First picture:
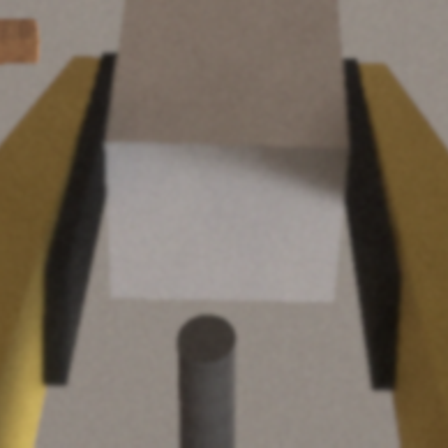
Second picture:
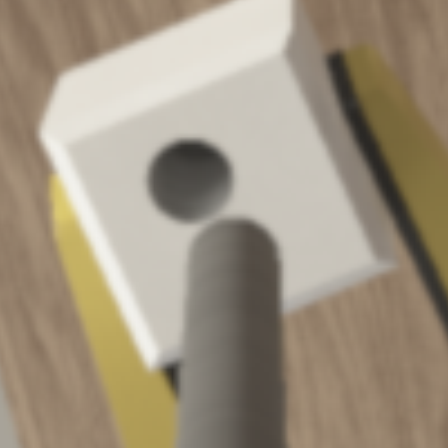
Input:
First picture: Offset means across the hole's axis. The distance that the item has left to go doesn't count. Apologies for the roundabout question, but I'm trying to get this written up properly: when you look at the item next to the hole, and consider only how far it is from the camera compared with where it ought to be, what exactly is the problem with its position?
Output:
It's too close to the camera

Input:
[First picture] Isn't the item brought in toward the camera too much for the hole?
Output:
Yes

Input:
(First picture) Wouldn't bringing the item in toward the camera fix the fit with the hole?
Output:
No

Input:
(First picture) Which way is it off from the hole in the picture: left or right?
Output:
Left

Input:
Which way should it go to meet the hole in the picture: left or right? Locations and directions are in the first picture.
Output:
Right

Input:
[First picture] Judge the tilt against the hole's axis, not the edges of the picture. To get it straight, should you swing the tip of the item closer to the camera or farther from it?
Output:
closer

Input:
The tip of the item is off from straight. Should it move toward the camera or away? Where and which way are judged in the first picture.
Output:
toward
